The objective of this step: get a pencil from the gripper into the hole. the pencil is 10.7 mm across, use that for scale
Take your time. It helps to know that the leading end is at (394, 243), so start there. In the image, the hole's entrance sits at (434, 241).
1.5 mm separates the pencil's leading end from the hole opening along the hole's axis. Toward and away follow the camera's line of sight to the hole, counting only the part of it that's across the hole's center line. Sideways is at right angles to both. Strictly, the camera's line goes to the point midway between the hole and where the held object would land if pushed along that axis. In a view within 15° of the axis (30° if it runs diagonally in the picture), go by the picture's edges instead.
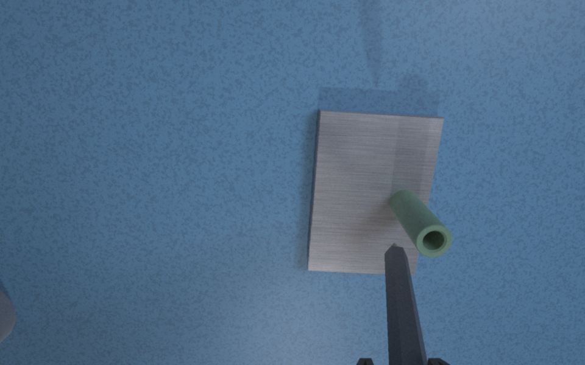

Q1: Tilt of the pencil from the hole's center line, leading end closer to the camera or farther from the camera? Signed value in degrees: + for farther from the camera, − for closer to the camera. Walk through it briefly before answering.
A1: Leading end at (394, 243)
50 mm back along its center line: (399, 290)
If it were straight, that would be at (428, 304)
The difference has a component of 23.7 px closer to the camera
At about 2.2 px/mm, that's 23.7 / 2.2 = 10.8 mm
Its rear end leans asin(10.8 / 50) = 12° that way, so its leading end points farther from the camera
=> 12
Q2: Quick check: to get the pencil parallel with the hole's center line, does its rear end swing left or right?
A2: right
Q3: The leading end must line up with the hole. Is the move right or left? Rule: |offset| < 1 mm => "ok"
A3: right
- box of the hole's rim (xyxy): [423, 231, 445, 251]
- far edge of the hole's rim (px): (439, 249)
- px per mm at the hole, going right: 2.0
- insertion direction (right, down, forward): [0.00, -0.33, 0.95]
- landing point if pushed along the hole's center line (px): (393, 242)
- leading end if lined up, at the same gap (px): (435, 242)
